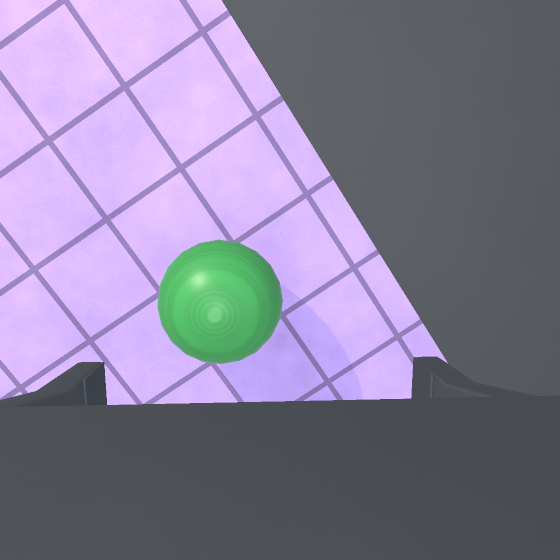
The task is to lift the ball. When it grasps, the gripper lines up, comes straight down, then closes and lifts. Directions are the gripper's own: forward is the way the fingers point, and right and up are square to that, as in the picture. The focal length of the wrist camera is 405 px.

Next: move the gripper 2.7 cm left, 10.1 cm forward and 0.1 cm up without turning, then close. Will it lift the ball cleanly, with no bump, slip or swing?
Yes.
